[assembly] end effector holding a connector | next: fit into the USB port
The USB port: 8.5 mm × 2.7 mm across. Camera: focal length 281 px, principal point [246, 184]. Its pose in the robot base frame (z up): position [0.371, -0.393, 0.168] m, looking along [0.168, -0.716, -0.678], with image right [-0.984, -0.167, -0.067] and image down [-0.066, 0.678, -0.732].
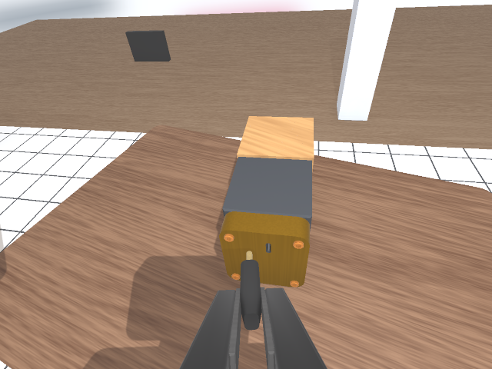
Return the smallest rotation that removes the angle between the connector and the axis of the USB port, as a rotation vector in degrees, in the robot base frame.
[-17, 0, -11]
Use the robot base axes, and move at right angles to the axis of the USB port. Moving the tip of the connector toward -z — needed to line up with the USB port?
yes
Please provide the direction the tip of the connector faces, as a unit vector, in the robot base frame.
[0.19, -0.94, -0.29]
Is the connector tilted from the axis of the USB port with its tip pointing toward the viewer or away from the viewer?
away
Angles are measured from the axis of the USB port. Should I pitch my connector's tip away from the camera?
No.
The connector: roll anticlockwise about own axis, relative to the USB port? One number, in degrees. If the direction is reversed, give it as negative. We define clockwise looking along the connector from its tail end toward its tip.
0
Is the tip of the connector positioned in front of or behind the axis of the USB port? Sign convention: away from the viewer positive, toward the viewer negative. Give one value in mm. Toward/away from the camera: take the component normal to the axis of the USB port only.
-18
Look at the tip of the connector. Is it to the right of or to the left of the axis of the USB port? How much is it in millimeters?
8 mm left
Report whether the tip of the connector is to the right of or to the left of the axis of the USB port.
left
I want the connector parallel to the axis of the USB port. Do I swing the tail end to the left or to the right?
left
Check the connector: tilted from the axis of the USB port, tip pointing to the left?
yes
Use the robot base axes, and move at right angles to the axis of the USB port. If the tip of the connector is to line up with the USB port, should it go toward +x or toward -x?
-x
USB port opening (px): [268, 248]
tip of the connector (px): [249, 258]
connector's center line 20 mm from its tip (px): [250, 296]
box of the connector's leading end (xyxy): [246, 250, 252, 266]
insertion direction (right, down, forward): [0.17, -0.68, 0.72]
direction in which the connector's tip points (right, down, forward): [-0.01, -0.44, 0.90]
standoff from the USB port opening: 19 mm
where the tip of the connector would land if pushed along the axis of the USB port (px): [255, 223]
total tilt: 20°
